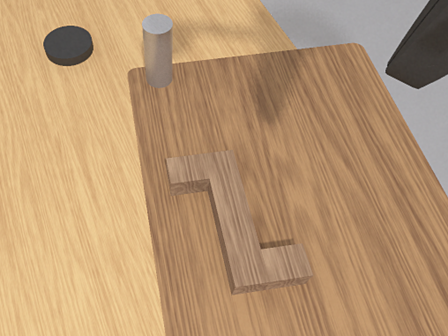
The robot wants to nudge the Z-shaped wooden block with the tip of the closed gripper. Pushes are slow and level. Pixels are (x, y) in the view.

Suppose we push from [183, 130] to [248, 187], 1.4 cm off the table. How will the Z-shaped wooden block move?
It slides, and turns clockwise by about 20° (seen from above).
